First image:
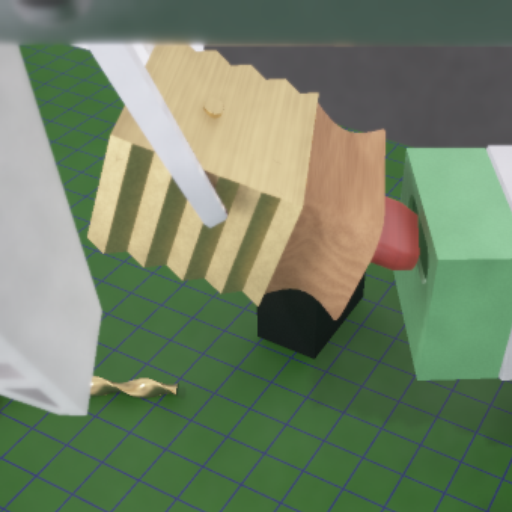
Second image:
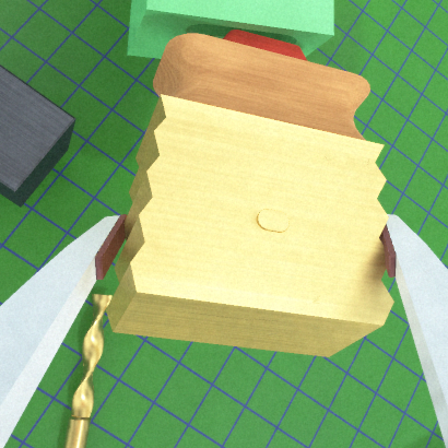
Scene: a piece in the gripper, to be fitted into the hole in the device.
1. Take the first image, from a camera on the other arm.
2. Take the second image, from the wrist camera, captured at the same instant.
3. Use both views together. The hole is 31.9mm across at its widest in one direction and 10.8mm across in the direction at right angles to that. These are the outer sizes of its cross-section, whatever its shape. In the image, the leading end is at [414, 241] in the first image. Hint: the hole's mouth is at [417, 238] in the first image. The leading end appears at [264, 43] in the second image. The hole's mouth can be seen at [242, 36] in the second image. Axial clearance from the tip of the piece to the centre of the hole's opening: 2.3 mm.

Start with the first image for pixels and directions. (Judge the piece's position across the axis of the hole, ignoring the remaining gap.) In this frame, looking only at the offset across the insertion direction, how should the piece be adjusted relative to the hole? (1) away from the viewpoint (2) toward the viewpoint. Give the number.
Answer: 1
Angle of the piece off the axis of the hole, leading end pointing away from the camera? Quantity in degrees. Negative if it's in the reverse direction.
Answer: 5
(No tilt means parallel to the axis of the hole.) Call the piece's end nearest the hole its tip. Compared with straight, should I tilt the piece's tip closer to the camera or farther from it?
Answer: Closer to the camera.
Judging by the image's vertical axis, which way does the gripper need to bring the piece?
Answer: Up
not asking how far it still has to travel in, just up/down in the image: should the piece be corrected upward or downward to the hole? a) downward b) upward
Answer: b
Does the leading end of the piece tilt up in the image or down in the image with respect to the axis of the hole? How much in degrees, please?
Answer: Down, 20°
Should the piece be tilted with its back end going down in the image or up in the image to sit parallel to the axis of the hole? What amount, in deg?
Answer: Down, 20°
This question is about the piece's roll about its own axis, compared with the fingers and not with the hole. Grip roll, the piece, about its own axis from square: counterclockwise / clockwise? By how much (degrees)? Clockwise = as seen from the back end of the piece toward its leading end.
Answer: Clockwise, 21°
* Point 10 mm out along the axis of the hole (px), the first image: [382, 238]
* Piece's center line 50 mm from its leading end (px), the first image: [243, 177]
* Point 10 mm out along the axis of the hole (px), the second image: [241, 68]
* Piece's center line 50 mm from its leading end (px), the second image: [254, 196]
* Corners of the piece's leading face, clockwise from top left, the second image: [231, 27], [303, 46], [296, 57], [225, 39]
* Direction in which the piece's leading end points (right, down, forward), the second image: [0.01, -0.80, 0.60]
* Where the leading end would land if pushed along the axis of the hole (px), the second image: [265, 35]
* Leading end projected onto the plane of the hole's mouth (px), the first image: [422, 241]
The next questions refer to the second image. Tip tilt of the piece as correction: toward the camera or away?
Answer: As correction, the tip should be tilted 21° toward the camera.
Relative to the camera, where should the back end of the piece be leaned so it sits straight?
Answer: Away from the camera
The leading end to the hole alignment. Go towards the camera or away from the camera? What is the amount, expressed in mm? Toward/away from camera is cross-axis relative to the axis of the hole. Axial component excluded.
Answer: Away, 1.4 mm
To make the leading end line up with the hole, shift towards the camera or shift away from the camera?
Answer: Away
